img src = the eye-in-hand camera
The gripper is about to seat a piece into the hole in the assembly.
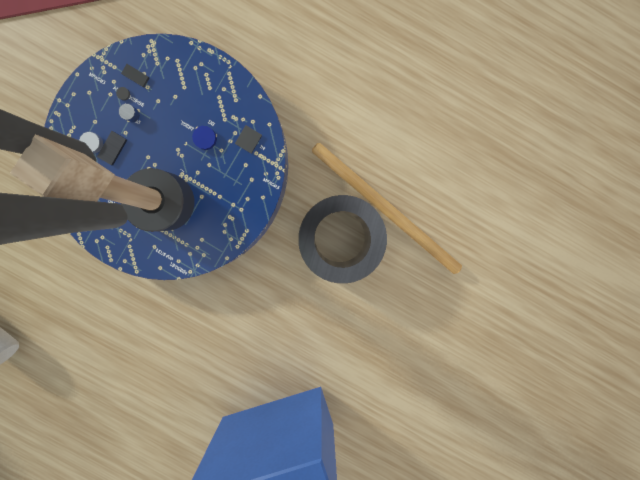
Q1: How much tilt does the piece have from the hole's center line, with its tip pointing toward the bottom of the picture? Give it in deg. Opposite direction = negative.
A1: 6
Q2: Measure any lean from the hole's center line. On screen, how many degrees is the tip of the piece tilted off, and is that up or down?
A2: 6°, down
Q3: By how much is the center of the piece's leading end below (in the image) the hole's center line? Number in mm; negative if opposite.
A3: -0.1
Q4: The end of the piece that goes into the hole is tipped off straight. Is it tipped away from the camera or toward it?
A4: toward
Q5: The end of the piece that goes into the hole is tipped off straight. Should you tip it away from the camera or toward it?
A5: away
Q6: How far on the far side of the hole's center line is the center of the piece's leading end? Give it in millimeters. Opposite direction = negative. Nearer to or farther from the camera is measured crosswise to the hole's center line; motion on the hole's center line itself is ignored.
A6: -0.9
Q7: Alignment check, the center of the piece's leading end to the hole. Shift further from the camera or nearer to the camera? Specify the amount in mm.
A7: further, 0.9 mm
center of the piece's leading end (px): [151, 199]
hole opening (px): [151, 200]
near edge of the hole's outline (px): [164, 201]
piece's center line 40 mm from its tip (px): [44, 167]
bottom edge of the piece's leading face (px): [149, 209]
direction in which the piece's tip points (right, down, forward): [0.07, 0.05, 1.00]
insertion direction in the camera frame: [0.00, -0.06, 1.00]
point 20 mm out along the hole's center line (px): [115, 195]
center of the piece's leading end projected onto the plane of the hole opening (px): [154, 200]
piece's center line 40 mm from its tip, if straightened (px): [57, 188]
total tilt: 7°
